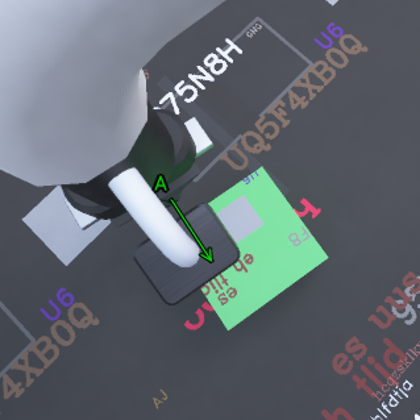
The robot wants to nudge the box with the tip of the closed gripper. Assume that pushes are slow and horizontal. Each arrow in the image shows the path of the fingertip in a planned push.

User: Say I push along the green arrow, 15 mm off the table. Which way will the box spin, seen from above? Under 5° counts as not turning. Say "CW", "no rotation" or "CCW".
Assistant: CCW
